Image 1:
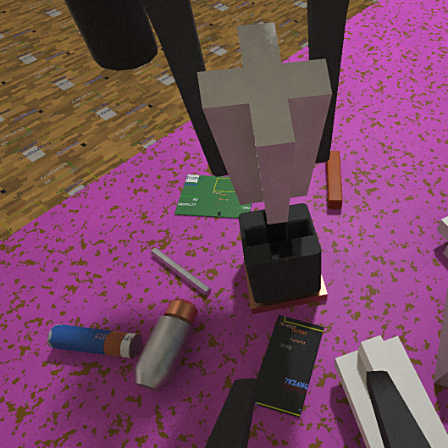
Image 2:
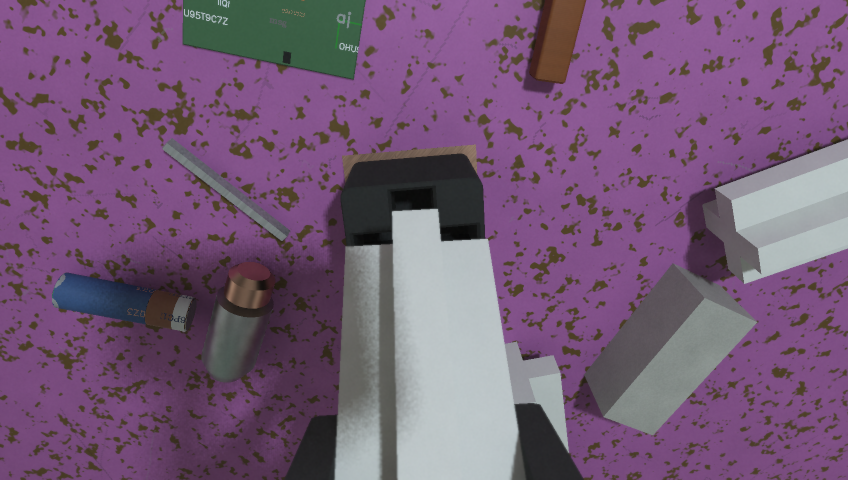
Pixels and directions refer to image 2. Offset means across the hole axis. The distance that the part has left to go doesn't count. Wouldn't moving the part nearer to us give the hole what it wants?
No

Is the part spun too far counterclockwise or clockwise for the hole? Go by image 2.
Clockwise

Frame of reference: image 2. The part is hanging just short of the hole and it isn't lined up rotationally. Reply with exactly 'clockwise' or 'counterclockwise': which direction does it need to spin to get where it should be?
counterclockwise

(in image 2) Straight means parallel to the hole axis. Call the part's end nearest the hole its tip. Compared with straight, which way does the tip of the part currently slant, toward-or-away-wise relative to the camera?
Toward the camera

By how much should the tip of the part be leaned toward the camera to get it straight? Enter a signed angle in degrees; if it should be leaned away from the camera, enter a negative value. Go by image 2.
-32°
